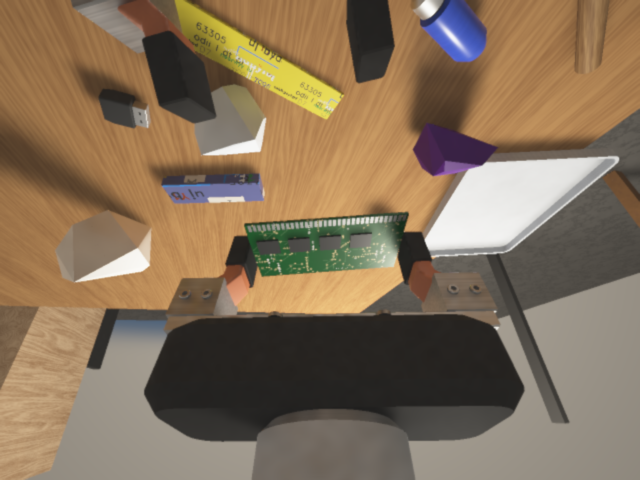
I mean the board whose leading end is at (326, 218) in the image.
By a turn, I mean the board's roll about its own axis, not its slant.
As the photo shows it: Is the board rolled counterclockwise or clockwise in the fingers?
counterclockwise

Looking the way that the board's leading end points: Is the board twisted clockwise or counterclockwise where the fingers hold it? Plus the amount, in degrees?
clockwise, 4°
